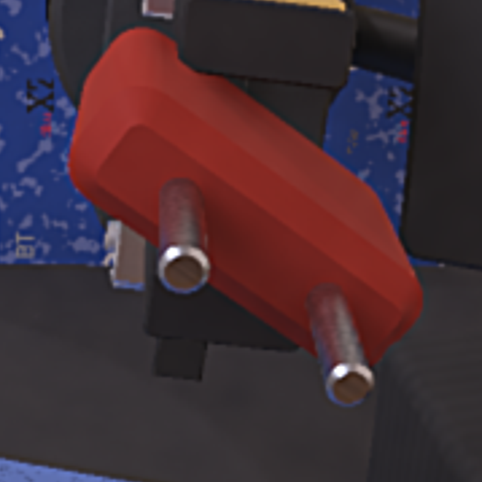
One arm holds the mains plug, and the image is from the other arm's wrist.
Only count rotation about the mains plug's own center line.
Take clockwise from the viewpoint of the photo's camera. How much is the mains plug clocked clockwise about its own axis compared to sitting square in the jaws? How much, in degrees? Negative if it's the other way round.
30
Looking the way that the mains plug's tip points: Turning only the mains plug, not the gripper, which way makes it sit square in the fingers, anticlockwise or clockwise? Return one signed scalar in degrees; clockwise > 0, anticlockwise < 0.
30
